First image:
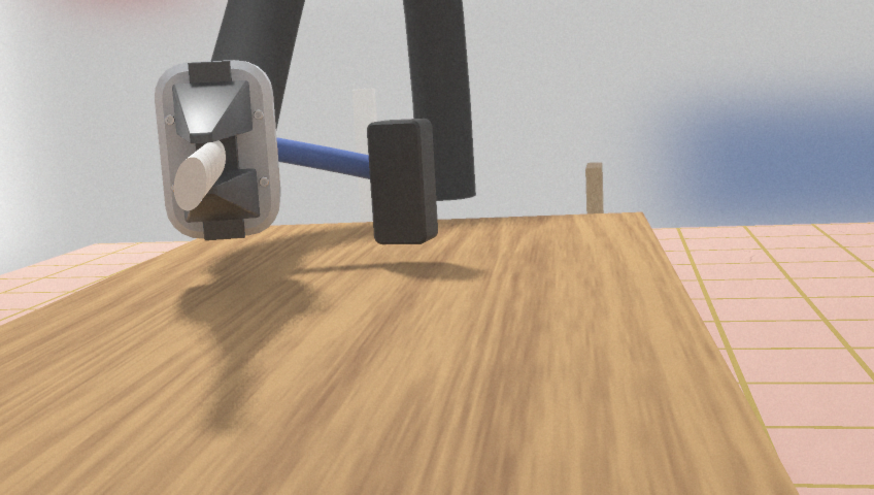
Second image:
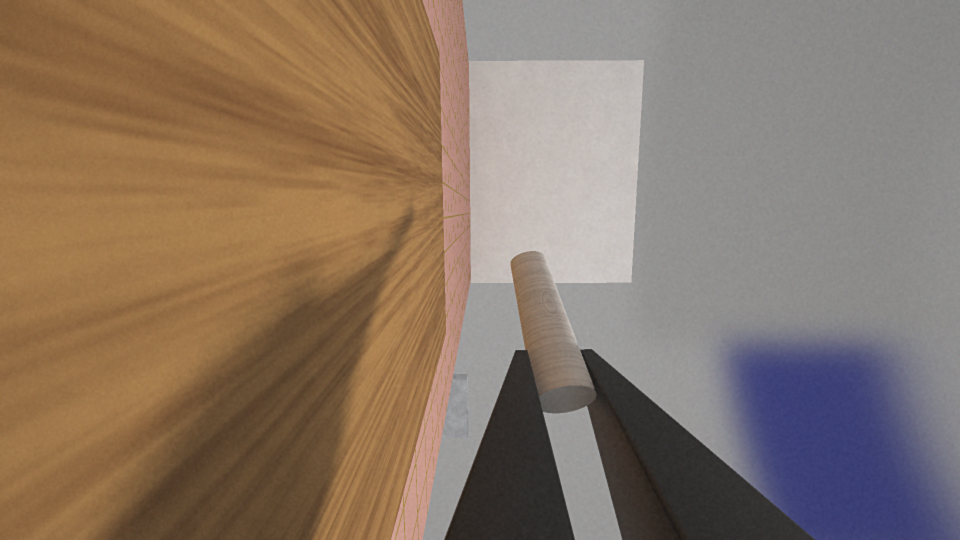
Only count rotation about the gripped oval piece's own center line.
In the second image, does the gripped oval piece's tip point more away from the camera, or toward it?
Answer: Away

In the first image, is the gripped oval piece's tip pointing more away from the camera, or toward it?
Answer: Toward

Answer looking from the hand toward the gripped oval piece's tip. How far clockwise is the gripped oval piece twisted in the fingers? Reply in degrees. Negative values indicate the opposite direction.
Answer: -14

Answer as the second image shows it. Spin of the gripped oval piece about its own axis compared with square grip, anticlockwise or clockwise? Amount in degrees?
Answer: Anticlockwise, 14°
